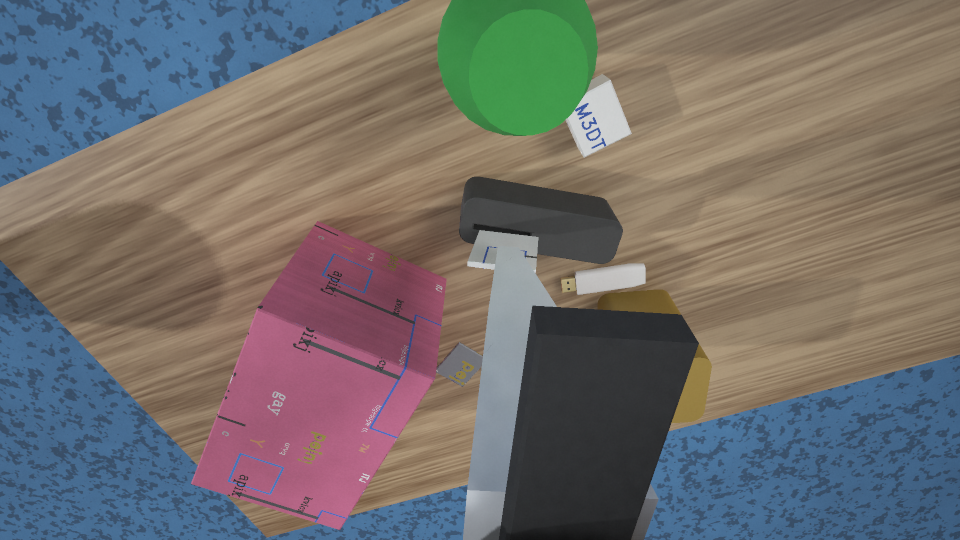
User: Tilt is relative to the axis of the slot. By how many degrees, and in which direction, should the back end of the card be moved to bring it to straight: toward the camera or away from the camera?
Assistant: 5°, away from the camera
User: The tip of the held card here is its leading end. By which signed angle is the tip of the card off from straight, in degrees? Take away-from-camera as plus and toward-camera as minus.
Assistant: +5°
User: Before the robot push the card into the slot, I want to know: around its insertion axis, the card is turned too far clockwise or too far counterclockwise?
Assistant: Too far counterclockwise
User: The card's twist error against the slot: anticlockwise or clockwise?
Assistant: The twist error is anticlockwise.
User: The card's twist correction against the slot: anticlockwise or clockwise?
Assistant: The twist correction is clockwise.
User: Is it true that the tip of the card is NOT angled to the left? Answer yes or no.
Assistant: yes
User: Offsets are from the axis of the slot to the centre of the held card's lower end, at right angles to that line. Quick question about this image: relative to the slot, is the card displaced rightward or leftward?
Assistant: It's displaced rightward.
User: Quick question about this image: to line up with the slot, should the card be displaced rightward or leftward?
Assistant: It should be displaced leftward.
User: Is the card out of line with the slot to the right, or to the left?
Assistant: right
